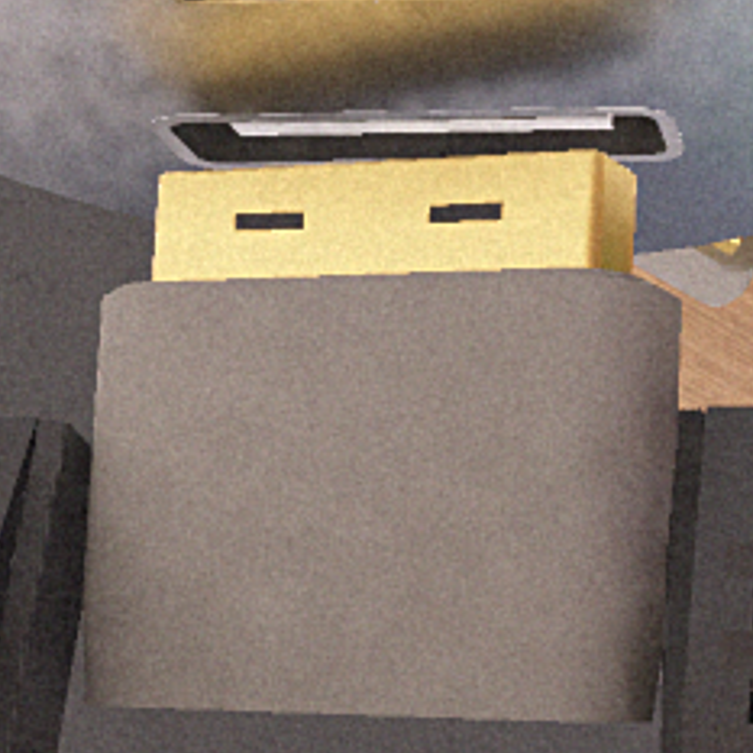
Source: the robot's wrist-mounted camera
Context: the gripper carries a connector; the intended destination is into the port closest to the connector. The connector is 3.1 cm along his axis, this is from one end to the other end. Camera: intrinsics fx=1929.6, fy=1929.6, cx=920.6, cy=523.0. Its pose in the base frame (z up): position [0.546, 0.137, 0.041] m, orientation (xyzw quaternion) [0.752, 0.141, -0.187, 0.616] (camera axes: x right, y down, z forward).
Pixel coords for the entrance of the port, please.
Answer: (422, 139)

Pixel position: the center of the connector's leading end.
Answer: (395, 173)

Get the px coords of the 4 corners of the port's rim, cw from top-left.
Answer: (162, 122), (654, 113), (670, 154), (202, 163)

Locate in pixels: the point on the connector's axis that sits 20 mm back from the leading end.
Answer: (375, 518)

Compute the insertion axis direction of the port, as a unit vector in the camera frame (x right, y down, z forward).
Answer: [-0.01, -0.98, 0.20]

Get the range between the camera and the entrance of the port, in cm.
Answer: 12.2 cm

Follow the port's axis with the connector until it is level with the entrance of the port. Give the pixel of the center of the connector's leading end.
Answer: (397, 109)

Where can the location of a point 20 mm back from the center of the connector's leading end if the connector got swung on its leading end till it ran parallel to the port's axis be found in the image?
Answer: (380, 512)

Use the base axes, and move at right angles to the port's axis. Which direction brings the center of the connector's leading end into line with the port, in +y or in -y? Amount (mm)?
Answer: 4 mm -y

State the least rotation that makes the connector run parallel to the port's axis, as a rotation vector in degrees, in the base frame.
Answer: [-5, 3, 3]

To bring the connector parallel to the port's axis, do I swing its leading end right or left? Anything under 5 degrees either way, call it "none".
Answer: none

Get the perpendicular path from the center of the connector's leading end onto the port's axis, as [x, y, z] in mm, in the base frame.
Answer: [0.2, -4.3, -0.1]

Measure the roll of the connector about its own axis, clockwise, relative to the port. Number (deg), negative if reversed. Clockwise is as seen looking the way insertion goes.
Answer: -14

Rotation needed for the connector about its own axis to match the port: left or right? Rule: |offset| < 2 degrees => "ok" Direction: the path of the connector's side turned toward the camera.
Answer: right

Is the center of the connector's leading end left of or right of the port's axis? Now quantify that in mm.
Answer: 1 mm left

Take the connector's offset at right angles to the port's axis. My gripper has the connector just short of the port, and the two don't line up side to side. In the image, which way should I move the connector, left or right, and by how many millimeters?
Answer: Right, 1 mm

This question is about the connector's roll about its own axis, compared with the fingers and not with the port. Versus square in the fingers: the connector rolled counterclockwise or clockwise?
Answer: counterclockwise

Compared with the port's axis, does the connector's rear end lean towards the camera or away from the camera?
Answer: away

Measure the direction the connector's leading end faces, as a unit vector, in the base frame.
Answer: [-0.42, 0.11, -0.90]

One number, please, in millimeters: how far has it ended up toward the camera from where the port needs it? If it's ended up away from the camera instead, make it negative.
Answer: +4 mm

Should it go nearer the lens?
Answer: No
